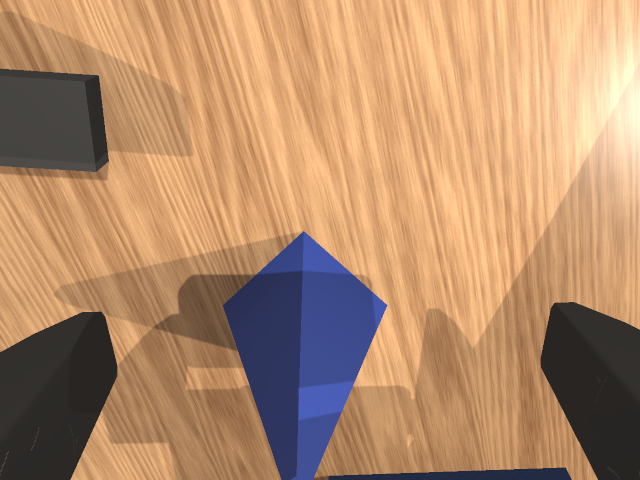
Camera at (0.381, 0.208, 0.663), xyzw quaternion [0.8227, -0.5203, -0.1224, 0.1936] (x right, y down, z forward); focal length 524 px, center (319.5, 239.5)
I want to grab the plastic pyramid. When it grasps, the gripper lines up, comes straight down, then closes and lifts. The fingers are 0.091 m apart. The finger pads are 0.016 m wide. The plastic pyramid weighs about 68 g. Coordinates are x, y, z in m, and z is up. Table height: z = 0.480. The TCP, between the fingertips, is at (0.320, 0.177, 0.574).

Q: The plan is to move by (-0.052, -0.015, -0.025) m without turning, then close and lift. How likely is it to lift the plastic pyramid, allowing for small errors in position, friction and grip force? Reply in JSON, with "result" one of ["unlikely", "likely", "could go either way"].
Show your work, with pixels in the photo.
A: Open fingertips: (144, 434) and (449, 429)
Their height above the table: 0.069 m
Way in: clear.
The fingers overlap it by 0.018 m from their tips.
Width at the pads: 0.019 m
Once gripped, the pads press on it about 20° from head-on.
Weight: about 68 g
Center of mass: (303, 341), 0.000 m horizontally from the middle of where it's gripped
The pads can hold that.
Answer: {"result": "likely"}

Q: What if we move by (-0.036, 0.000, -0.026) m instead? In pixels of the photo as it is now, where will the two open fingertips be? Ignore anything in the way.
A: (110, 378) and (433, 372)

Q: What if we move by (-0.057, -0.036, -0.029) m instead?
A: (207, 454) and (495, 449)

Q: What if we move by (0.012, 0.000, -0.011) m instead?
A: (143, 271) and (560, 263)

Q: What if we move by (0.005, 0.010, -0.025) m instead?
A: (111, 251) and (482, 243)

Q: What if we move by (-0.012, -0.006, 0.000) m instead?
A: (122, 389) and (534, 381)

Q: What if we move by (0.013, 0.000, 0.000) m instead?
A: (128, 295) and (584, 286)
